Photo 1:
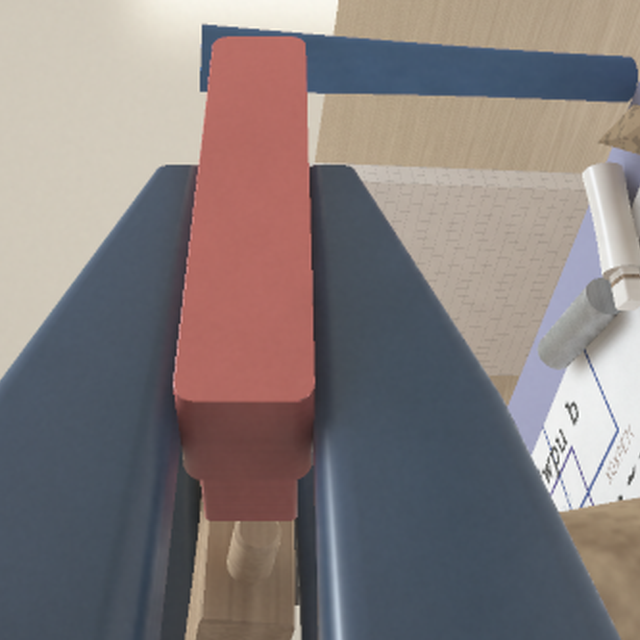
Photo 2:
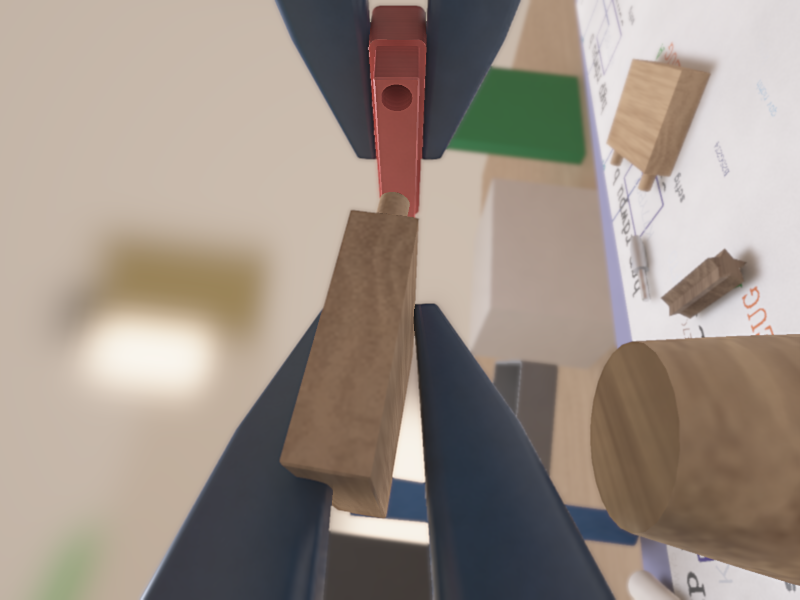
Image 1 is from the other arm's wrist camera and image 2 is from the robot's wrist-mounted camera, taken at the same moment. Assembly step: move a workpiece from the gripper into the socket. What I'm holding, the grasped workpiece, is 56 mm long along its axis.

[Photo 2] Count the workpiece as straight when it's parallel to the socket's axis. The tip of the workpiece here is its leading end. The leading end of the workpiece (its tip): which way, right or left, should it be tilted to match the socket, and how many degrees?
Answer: Left, 8.5°
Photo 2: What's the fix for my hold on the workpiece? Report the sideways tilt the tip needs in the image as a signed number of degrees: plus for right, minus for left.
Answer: -8.5°
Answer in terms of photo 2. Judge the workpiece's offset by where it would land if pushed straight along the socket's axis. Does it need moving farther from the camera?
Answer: No.
